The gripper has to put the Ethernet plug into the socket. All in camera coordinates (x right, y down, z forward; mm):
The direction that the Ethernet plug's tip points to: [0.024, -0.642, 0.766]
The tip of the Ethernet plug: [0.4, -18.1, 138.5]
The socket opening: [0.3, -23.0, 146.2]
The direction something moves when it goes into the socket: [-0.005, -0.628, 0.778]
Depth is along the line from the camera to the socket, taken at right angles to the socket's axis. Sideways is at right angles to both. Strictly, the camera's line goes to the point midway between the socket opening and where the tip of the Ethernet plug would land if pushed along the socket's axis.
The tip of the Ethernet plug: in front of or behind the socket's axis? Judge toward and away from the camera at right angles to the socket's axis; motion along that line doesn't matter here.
in front
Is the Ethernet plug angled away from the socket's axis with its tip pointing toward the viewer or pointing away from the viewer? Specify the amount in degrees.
toward, 1°
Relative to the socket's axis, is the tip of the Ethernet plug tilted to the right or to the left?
right
